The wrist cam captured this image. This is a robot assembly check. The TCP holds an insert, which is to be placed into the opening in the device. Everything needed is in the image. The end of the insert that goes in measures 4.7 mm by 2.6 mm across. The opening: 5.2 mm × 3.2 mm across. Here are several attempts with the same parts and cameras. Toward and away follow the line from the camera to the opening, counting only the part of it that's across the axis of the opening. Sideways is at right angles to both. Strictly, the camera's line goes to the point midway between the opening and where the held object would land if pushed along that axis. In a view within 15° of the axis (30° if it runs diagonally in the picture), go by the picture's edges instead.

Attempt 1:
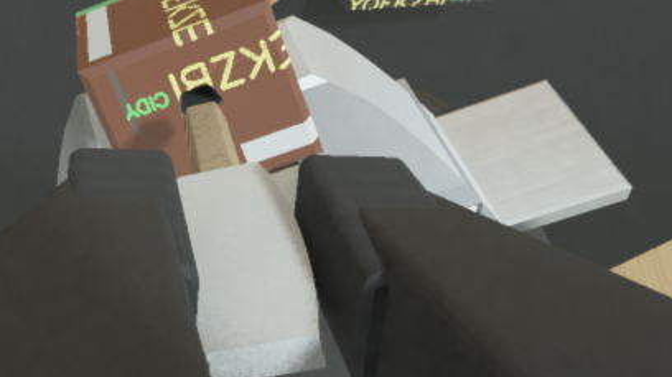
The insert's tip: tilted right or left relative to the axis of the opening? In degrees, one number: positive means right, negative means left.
2

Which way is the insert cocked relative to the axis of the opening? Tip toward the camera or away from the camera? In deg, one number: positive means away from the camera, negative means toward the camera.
3

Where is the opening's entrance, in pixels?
[198, 99]

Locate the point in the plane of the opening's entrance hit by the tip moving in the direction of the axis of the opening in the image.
[188, 74]

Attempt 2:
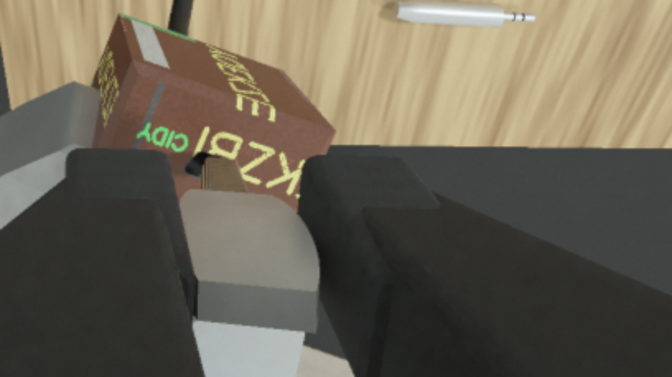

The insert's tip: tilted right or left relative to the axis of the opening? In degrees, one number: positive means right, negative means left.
3

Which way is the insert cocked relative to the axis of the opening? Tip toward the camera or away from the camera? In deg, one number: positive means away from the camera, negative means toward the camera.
15

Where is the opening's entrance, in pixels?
[209, 168]

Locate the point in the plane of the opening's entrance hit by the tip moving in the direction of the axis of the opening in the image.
[215, 155]

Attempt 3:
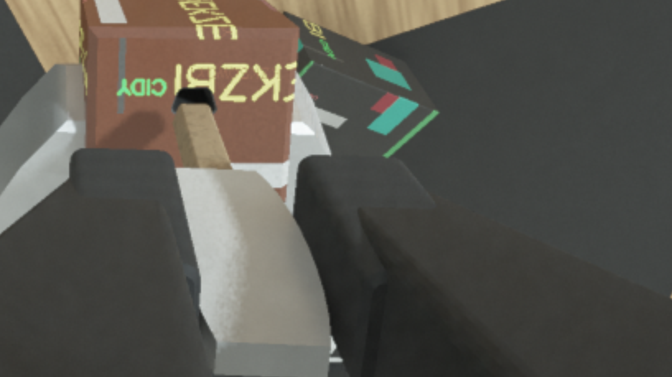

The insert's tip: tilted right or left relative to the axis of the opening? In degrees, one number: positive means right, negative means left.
4

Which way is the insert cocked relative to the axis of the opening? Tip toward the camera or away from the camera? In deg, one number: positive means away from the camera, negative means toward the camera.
-2

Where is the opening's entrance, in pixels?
[194, 101]

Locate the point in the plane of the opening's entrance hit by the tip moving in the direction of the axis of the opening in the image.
[182, 92]

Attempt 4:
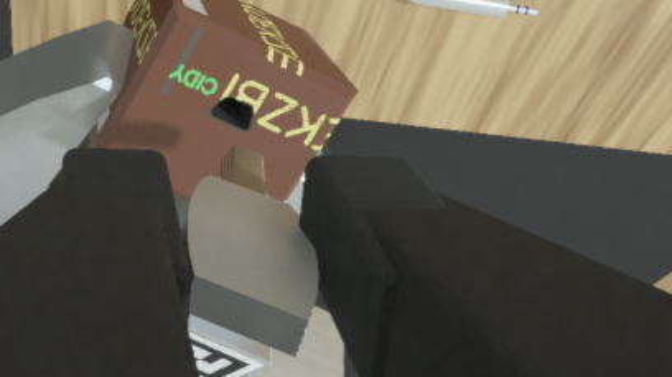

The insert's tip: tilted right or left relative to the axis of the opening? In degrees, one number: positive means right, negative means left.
6

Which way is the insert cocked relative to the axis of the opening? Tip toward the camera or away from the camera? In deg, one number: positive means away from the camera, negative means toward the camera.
17

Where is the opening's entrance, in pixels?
[234, 113]

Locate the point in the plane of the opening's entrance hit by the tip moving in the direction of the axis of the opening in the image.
[228, 121]

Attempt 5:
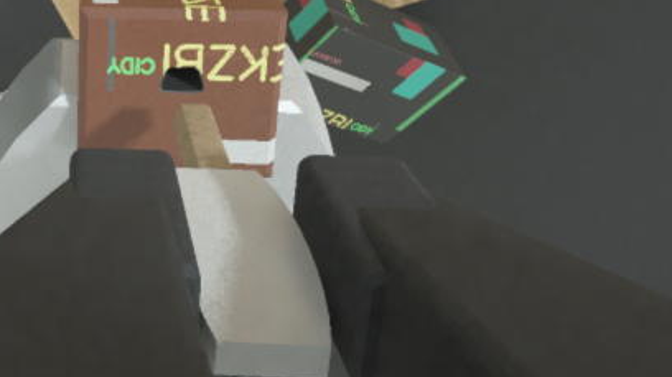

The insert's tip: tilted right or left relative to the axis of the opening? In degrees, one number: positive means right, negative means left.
0

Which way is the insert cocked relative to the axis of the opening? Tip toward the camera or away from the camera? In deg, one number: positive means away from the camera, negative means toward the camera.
0

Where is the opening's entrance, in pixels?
[182, 80]

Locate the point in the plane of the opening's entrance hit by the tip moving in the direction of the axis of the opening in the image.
[182, 80]
